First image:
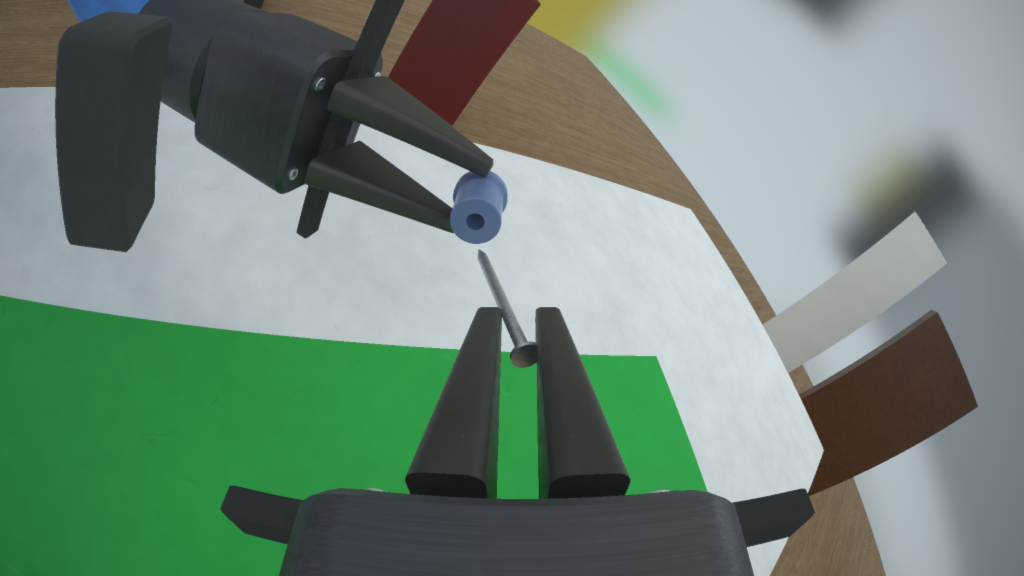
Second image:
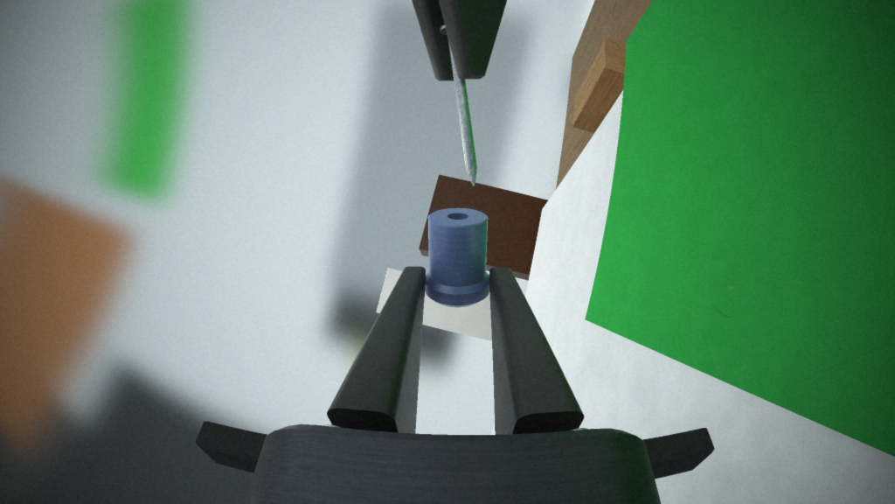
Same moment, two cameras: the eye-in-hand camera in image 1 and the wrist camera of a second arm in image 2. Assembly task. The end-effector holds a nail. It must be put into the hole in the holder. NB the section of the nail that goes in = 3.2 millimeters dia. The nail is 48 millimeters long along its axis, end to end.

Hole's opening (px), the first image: (475, 221)
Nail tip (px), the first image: (479, 249)
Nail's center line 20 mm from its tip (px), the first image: (495, 285)
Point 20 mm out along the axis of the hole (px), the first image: (468, 254)
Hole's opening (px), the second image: (457, 216)
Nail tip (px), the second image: (473, 185)
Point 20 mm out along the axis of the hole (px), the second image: (458, 143)
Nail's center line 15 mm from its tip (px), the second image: (466, 133)
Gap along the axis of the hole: 7.6 mm
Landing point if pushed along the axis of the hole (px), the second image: (473, 211)
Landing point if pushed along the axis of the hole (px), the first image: (480, 237)
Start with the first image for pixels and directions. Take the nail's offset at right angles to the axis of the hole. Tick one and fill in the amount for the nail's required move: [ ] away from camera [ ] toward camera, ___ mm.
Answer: Toward camera, 5.3 mm
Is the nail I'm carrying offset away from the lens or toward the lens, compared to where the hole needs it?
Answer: It's offset away from the lens.
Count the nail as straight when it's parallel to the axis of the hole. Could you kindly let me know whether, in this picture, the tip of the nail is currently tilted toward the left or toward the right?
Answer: The tip is tilted toward the left.
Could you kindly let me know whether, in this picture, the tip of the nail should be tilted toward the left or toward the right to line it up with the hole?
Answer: The tip should be tilted toward the right.
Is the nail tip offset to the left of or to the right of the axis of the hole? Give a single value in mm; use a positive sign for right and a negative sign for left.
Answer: 2.7
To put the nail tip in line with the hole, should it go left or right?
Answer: Left
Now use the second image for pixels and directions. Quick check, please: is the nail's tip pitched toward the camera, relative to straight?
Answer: Yes
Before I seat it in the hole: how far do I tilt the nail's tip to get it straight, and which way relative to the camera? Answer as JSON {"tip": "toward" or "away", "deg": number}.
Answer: {"tip": "away", "deg": 15}
